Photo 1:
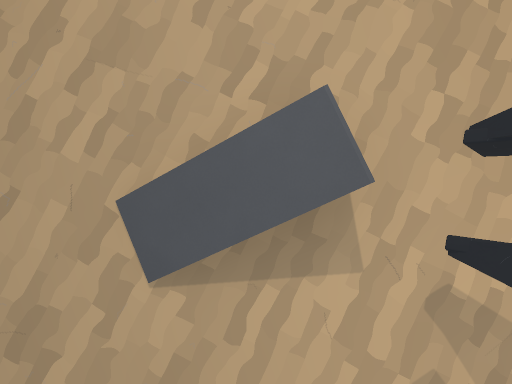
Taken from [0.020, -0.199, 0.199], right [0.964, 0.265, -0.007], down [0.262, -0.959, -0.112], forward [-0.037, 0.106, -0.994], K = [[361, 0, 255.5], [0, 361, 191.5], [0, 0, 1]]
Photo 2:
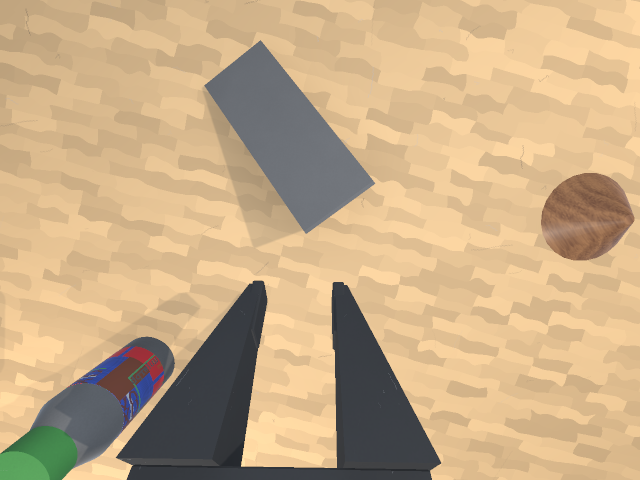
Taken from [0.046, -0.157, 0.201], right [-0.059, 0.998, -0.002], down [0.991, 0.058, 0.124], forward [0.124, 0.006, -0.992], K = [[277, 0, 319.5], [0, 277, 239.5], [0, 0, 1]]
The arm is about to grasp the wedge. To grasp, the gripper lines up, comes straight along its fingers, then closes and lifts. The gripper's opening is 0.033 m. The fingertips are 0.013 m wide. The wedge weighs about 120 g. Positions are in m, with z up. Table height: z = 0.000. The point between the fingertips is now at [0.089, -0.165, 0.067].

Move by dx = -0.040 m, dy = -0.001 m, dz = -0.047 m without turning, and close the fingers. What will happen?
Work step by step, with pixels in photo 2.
Open fingertips: [280, 208] and [331, 209]
Their height above the table: 0.020 m
Way in: a finger hits the wedge at [332, 213].
Answer: A finger hits the wedge on the way in.

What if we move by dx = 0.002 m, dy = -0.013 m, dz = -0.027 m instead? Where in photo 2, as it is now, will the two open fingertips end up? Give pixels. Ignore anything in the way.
[253, 279] and [308, 280]

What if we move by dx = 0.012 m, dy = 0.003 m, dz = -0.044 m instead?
[282, 288] and [332, 289]
